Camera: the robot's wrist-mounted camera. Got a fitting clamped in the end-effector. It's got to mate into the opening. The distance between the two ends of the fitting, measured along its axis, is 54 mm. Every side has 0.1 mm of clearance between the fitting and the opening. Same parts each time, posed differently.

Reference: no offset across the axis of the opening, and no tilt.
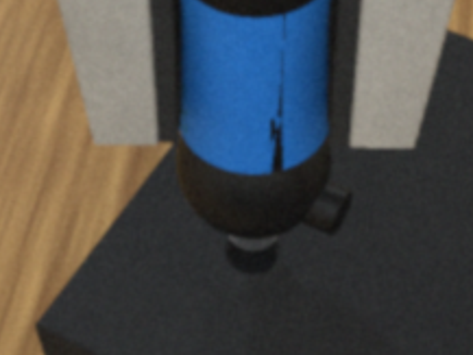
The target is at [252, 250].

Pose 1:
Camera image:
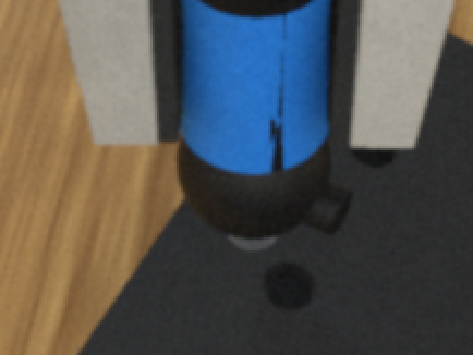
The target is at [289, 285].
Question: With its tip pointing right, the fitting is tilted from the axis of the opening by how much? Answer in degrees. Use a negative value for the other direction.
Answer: 8
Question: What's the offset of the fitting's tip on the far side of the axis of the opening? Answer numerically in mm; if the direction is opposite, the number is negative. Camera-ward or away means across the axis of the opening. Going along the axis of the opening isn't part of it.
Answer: 2.0
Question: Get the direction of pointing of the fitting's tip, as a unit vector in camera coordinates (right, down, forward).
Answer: [0.00, 0.58, 0.82]

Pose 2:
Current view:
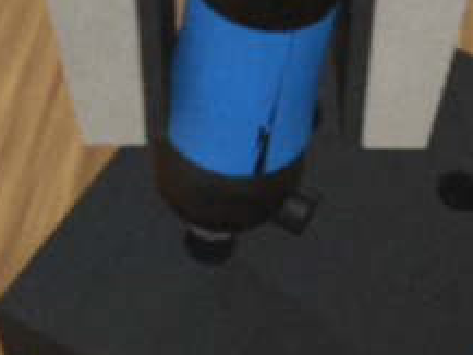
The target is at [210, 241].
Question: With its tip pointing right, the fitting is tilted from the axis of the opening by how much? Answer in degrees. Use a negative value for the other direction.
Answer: -3
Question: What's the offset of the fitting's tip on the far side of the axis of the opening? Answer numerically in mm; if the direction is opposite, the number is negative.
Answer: 0.0
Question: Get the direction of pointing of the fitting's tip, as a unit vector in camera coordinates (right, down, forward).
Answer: [-0.14, 0.52, 0.84]

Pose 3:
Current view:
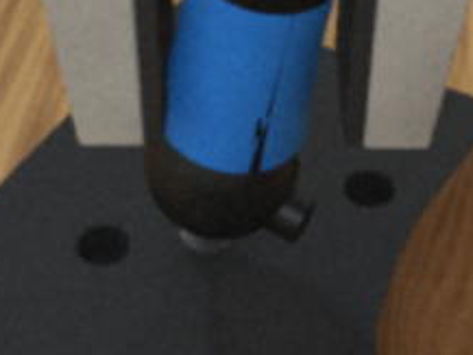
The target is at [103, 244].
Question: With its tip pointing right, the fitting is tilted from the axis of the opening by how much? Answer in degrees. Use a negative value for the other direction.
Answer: -8
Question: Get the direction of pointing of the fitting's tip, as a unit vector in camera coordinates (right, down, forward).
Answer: [-0.16, 0.59, 0.79]

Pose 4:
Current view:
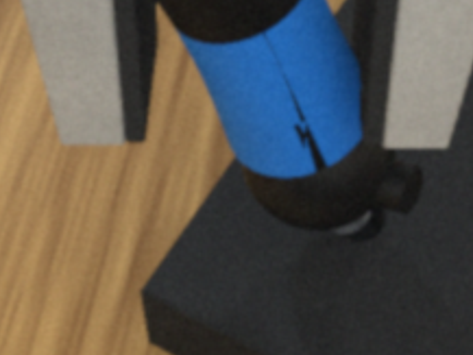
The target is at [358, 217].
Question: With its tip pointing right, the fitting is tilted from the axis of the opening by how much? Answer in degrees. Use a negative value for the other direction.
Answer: 17
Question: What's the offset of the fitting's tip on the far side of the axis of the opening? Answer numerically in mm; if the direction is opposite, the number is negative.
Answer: -0.3
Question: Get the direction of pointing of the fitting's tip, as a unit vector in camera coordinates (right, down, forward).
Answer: [0.30, 0.48, 0.82]
